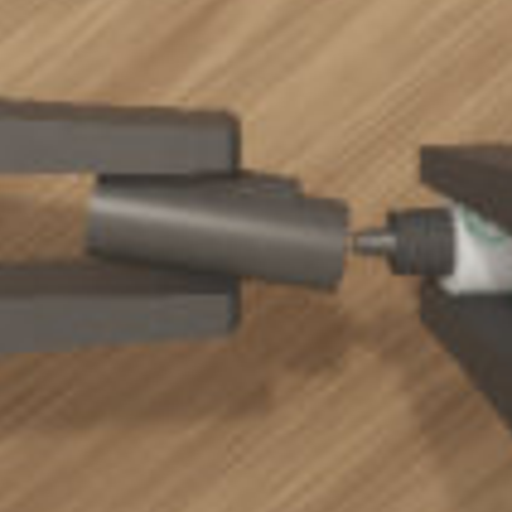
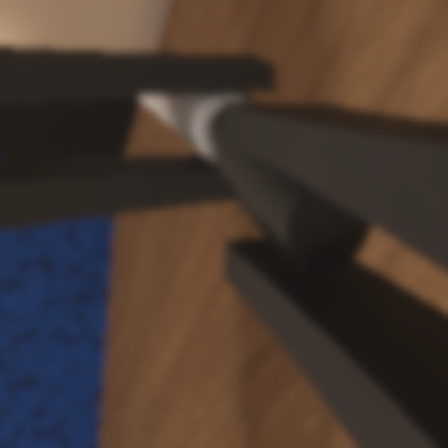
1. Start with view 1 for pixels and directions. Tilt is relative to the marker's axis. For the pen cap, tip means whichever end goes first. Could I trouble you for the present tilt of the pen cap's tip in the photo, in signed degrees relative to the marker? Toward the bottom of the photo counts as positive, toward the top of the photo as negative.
+9°

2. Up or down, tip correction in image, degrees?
Up 9°

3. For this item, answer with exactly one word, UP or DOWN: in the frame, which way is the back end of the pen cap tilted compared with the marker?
UP

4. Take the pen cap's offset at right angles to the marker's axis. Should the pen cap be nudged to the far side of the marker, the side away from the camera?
Yes

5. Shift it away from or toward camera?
Away
